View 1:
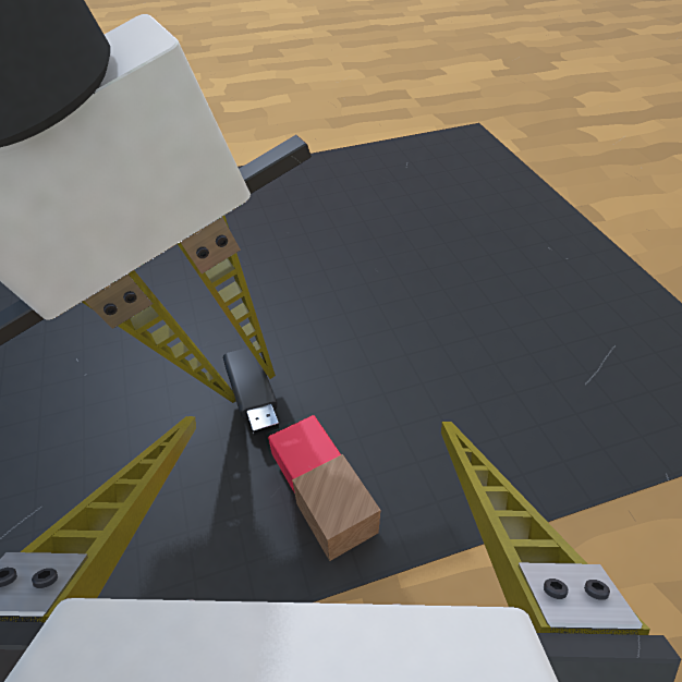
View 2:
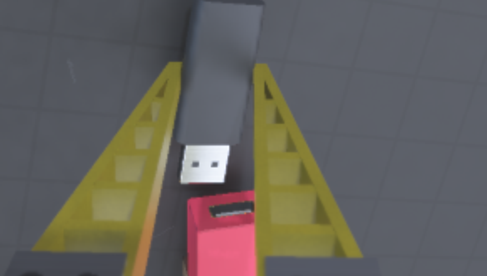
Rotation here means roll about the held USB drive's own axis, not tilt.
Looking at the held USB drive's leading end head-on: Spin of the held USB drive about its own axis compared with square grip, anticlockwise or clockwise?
clockwise

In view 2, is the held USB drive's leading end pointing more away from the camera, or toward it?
away
